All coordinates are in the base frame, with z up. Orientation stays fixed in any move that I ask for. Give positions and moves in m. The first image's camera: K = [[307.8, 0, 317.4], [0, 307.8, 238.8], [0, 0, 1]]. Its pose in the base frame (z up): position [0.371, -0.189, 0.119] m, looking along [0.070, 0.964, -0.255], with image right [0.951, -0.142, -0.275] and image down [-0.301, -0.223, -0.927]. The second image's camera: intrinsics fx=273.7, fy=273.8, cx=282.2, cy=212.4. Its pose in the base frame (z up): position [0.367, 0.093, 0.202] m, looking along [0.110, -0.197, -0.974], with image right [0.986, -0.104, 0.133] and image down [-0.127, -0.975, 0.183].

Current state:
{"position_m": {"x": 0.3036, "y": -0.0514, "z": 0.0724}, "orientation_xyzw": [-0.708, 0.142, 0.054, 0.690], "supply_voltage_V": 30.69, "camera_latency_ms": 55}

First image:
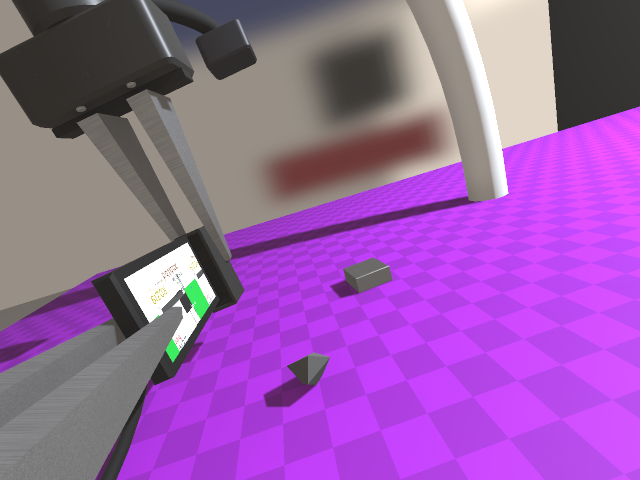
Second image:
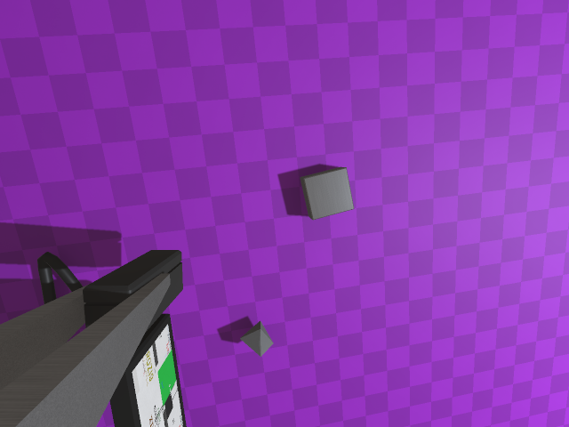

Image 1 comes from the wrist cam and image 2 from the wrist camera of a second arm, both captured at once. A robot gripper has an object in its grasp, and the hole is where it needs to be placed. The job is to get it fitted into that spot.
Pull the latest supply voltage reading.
30.69 V
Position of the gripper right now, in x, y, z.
{"x": 0.3036, "y": -0.0514, "z": 0.0724}
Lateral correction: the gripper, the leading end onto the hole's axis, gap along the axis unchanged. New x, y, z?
{"x": 0.3036, "y": -0.0517, "z": 0.0676}
